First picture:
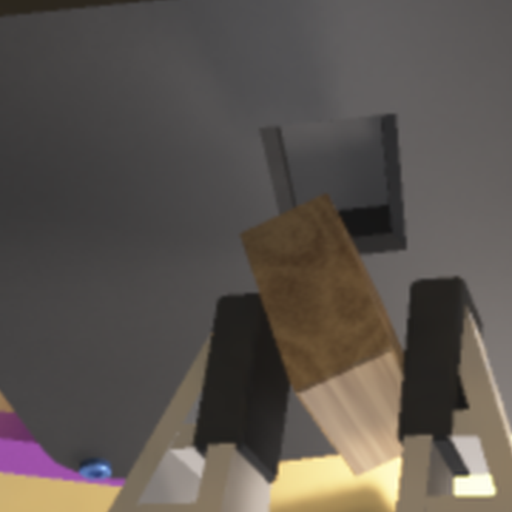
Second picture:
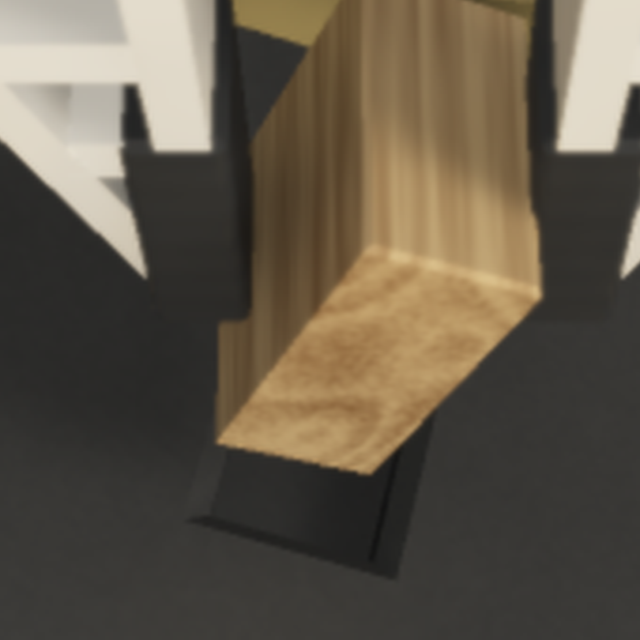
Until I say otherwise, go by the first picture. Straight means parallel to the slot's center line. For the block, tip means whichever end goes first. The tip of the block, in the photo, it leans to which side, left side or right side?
left

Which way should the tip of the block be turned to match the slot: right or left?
Right

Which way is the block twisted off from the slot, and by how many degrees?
Counterclockwise, 13°

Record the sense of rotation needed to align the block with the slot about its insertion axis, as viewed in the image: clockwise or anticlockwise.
clockwise

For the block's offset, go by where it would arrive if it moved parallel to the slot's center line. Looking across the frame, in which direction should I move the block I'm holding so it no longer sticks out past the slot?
To the right.

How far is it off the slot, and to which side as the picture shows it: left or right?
3.3 mm to the left

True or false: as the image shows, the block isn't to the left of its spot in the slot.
False

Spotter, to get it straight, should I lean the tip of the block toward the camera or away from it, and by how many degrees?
Toward the camera, 6°

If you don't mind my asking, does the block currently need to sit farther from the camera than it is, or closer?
closer

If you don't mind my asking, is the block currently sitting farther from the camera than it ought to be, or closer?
farther

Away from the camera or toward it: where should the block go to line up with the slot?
Toward it
